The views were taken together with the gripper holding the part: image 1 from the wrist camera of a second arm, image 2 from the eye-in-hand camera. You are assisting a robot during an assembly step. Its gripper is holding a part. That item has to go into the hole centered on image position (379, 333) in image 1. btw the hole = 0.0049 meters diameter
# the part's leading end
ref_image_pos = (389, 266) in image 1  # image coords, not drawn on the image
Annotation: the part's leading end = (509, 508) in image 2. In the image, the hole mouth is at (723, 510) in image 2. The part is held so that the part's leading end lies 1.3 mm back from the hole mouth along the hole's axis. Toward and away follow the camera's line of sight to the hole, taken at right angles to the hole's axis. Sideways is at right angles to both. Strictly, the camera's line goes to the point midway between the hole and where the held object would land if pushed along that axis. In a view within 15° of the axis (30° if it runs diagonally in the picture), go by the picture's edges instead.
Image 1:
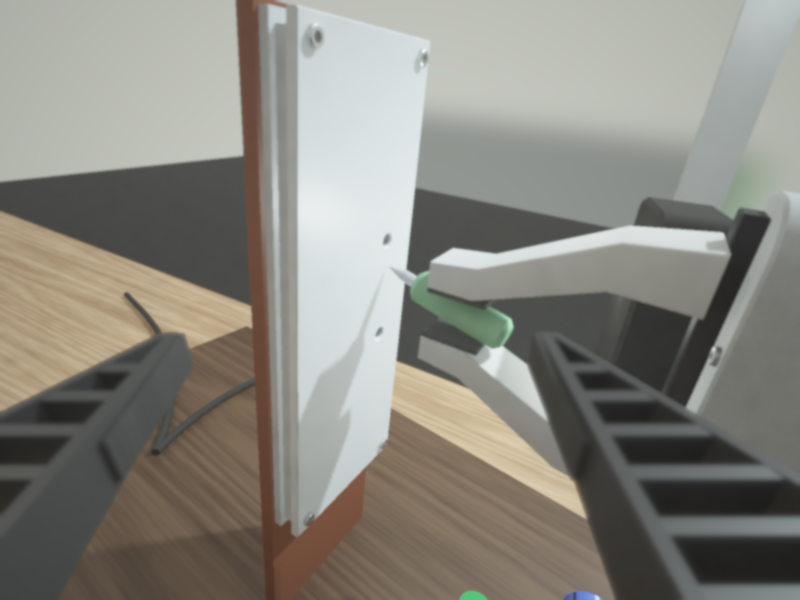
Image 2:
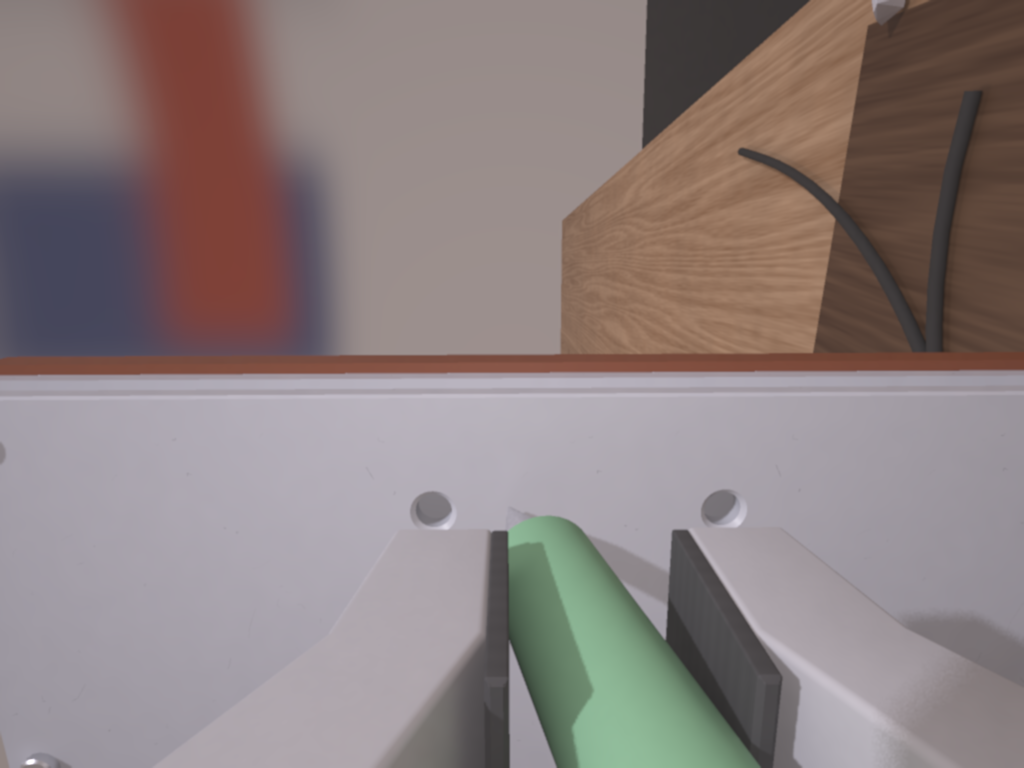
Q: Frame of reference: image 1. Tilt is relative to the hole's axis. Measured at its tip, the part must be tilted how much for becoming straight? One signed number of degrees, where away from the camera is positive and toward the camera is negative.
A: +7°
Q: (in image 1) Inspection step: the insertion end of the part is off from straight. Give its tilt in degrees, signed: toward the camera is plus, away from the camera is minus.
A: 7°
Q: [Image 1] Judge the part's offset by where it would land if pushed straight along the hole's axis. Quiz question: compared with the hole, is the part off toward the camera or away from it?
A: Toward it
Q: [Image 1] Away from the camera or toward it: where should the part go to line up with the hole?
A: Away from it
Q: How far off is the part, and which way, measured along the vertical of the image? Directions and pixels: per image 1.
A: 25.8 mm toward the top
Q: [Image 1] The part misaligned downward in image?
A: No
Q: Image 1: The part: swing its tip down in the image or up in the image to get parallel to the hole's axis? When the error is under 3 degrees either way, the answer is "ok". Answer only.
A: Down
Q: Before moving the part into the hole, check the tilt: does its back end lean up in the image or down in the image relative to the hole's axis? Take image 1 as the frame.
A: Down
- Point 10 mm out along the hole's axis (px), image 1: (400, 342)
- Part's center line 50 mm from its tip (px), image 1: (506, 337)
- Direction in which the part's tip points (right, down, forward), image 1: [-0.80, -0.50, 0.33]
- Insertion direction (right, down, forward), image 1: [-0.85, -0.30, 0.44]
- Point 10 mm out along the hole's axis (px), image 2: (752, 548)
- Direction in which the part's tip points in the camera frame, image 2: [-0.24, -0.24, 0.94]
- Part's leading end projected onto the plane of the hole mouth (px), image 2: (509, 504)
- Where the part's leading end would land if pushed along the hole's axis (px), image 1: (386, 265)
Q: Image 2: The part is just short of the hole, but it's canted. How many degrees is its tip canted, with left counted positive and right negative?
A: +12°
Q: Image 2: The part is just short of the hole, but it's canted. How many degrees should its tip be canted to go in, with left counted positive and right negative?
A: -12°
